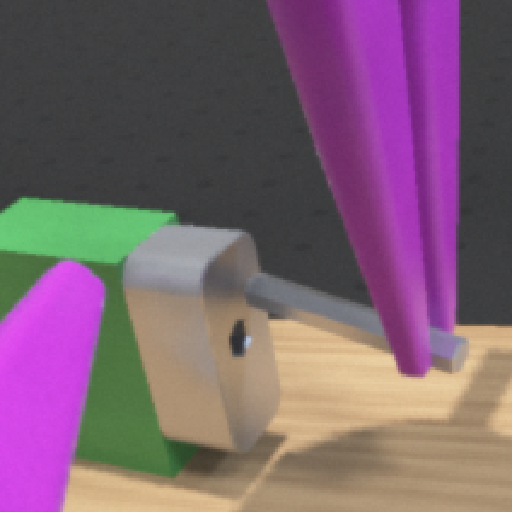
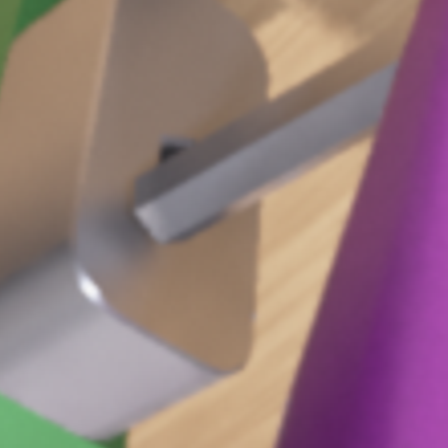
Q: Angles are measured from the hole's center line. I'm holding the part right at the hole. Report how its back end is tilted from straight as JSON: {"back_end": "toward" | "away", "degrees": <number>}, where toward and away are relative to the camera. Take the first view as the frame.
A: {"back_end": "toward", "degrees": 2.5}

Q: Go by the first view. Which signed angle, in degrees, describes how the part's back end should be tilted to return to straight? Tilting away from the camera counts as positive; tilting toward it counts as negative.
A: +2.5°

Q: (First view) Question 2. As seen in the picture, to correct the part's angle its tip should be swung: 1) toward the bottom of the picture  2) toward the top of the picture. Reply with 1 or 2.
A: 1

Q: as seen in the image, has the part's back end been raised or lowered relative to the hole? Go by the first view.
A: it's been lowered.

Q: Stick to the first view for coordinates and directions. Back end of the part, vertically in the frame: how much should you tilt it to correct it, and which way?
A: 9.5°, up

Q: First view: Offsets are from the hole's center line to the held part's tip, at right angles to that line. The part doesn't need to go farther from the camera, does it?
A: Yes, it does.

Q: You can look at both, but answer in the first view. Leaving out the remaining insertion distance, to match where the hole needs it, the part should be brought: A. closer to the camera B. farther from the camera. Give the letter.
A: B

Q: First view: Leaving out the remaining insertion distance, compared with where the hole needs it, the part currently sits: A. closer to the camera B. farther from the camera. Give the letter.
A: A

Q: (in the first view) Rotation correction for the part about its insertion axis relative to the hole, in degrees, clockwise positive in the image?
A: +7.1

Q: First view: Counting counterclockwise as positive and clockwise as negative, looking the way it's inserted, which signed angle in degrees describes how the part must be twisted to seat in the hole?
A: -7.1°

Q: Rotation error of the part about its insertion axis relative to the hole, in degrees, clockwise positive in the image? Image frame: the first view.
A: -7.1

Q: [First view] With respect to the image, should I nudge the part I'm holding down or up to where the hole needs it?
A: down

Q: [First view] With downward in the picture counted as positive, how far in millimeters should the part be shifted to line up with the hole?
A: +11 mm
